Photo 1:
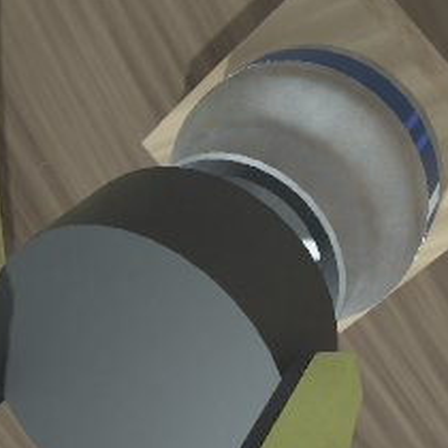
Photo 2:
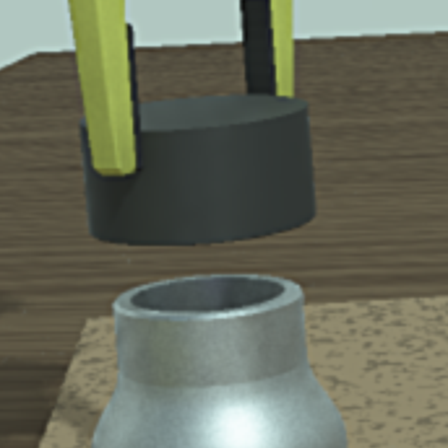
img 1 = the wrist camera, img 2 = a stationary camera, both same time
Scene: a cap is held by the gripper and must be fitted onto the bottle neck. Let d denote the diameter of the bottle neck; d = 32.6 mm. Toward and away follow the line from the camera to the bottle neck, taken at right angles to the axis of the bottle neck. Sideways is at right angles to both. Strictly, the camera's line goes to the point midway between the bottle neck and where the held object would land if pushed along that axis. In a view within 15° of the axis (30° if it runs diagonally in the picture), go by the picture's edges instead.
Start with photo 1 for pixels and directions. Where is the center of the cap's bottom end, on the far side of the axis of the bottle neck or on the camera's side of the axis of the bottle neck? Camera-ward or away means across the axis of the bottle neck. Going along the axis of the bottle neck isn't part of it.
far side
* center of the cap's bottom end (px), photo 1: (194, 310)
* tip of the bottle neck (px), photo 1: (233, 266)
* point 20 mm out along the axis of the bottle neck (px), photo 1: (173, 334)
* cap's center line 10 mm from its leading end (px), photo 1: (162, 348)
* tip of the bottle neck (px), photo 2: (207, 294)
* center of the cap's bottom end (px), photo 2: (202, 223)
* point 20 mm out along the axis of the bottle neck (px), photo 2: (198, 179)
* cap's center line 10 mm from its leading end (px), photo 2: (197, 165)
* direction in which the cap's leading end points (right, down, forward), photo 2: [0.08, 0.99, 0.08]
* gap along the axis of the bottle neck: 12.6 mm
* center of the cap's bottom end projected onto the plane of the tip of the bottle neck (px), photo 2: (208, 295)
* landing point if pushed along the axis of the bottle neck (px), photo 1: (230, 269)
